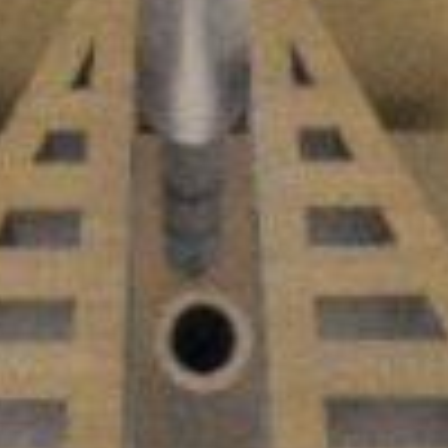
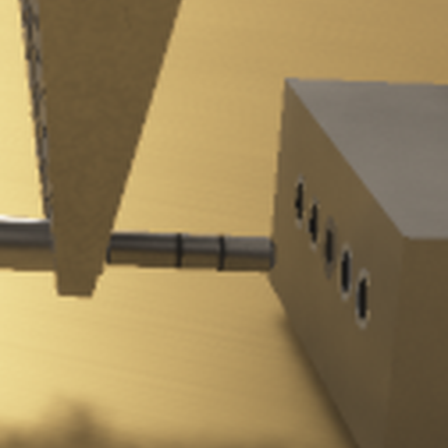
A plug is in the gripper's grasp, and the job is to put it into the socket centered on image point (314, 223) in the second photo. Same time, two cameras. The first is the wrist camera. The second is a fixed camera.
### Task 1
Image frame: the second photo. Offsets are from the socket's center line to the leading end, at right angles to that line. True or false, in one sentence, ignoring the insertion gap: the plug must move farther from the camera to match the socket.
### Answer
False, it must not move farther from the camera.

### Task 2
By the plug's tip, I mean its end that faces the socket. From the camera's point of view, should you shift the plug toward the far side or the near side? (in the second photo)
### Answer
The near side

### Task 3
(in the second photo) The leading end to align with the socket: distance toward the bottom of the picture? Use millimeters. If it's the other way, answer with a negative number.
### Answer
-5.8

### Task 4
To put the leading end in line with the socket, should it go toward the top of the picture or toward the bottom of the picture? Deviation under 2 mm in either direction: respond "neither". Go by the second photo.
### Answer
up
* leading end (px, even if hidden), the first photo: (192, 250)
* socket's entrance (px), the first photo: (202, 338)
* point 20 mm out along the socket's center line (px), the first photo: (202, 248)
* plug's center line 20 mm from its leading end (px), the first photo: (192, 151)
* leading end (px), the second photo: (273, 255)
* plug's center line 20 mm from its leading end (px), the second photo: (159, 250)
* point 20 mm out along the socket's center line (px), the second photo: (201, 219)
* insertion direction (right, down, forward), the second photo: [1.00, 0.04, 0.00]
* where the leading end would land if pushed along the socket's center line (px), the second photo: (312, 256)
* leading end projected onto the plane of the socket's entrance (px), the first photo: (192, 281)
